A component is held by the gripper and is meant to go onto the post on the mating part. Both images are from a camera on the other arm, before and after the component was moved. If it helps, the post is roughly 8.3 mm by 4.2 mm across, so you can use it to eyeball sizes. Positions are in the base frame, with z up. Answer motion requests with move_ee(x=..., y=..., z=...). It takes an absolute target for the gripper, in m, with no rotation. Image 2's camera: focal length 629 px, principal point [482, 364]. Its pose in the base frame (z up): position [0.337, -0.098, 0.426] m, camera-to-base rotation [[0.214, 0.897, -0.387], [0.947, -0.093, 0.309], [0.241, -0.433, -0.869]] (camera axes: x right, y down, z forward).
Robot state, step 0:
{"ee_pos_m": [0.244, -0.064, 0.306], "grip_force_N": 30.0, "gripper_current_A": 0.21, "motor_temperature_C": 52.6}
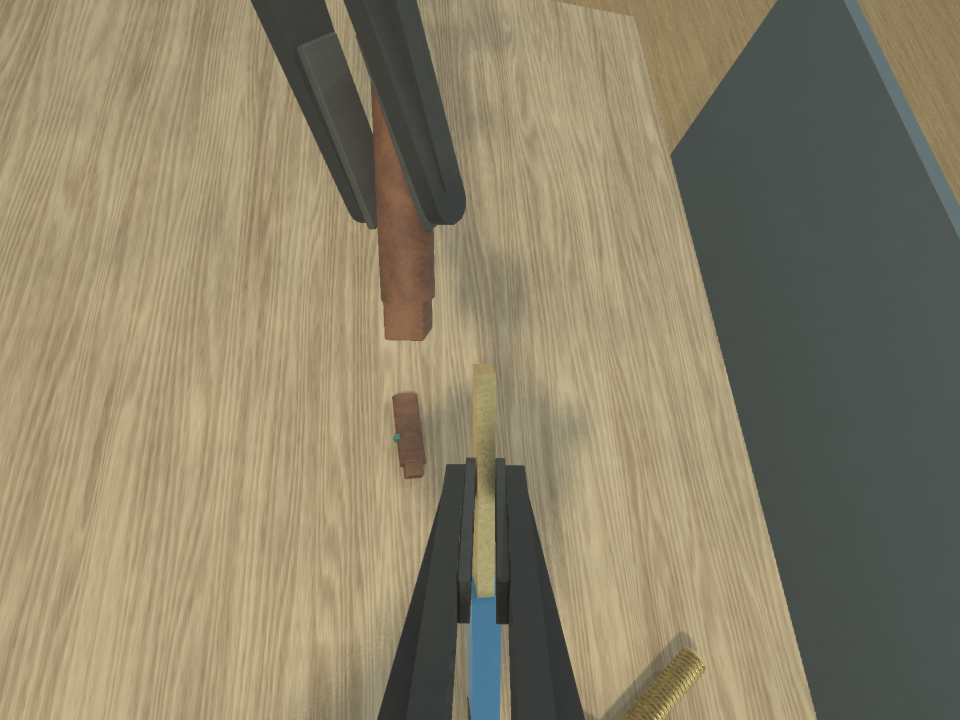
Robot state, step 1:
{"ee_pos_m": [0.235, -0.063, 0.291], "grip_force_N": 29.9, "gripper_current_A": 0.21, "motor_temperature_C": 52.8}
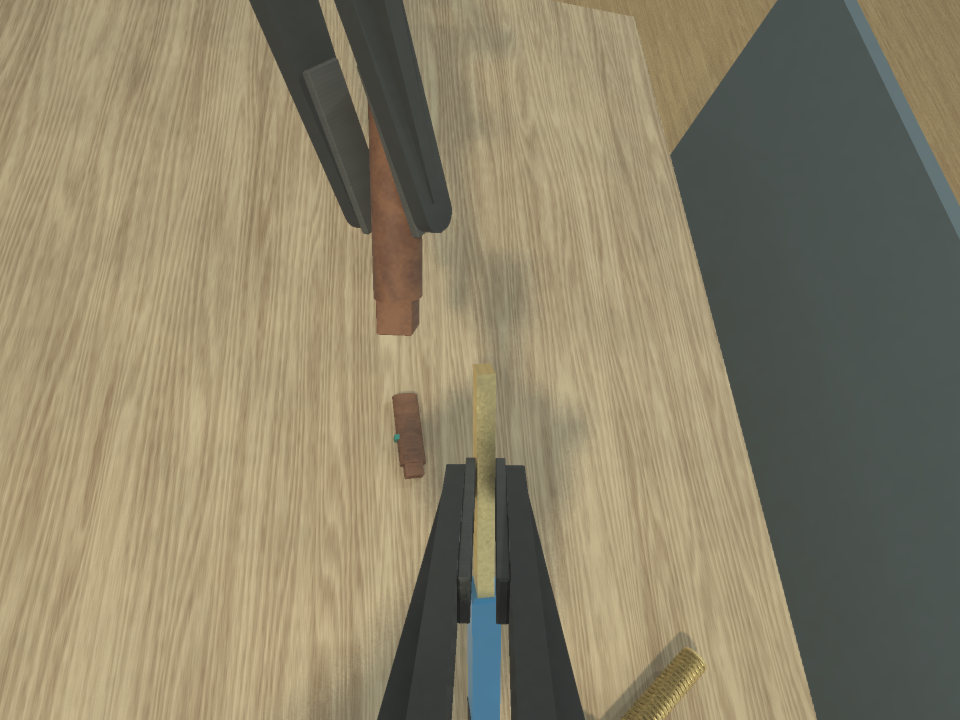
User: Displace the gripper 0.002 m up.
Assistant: move_ee(x=0.235, y=-0.063, z=0.293)
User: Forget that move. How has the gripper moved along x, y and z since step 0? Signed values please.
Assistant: [-0.009, 0.001, -0.015]
